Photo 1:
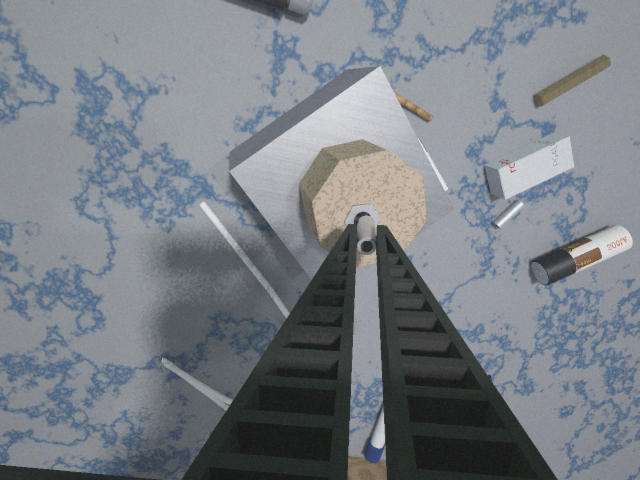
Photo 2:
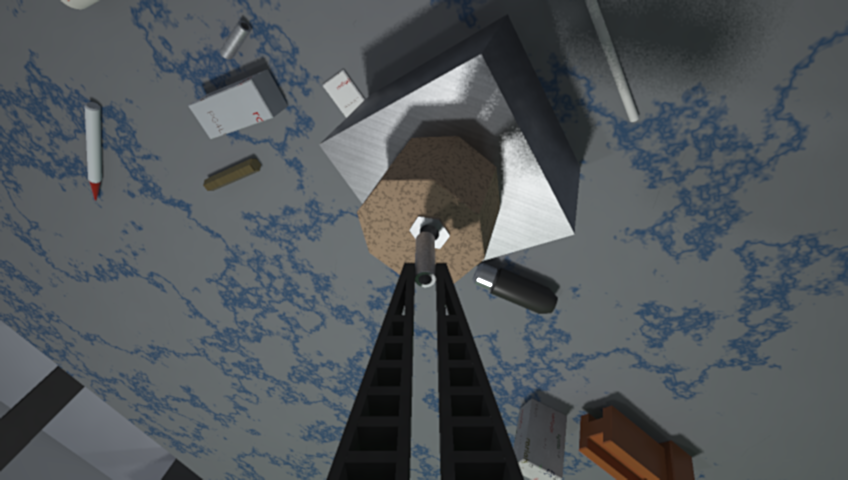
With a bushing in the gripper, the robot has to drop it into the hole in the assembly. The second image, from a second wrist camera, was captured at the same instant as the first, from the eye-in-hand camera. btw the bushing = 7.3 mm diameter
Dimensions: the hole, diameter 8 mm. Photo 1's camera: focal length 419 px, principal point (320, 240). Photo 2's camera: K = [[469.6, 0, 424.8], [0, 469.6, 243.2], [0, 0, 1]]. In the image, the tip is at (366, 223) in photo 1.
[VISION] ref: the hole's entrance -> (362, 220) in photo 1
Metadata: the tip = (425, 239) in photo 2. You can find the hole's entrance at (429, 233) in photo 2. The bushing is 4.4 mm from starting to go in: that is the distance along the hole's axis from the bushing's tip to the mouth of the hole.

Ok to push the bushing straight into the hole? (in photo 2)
No. Swing the bushing's rear end 14.7 deg to the left and 9.0 deg away from the viewer, pivoting on its tip. Then push it straight in.
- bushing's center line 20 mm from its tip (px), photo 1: (366, 243)
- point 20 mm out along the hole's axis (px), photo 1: (377, 236)
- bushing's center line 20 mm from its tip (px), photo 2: (425, 273)
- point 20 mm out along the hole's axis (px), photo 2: (413, 266)
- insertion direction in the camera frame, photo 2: [0.29, -0.61, 0.74]
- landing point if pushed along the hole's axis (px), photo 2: (428, 232)
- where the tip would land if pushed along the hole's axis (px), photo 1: (363, 220)
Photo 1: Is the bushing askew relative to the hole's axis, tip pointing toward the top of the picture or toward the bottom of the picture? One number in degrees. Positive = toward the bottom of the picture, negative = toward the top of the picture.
-3.1
